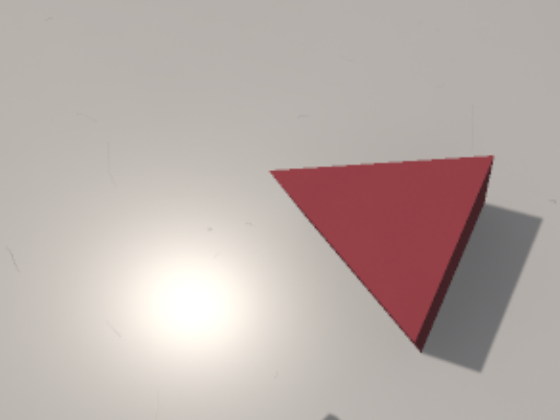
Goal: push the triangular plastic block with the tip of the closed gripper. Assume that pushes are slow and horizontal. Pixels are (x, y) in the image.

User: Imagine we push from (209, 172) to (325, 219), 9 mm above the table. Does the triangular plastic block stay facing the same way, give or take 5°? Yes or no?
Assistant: Yes

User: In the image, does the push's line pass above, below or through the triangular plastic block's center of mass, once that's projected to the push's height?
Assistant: Through it

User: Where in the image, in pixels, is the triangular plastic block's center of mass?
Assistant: (398, 240)

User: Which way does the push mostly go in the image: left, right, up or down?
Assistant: right
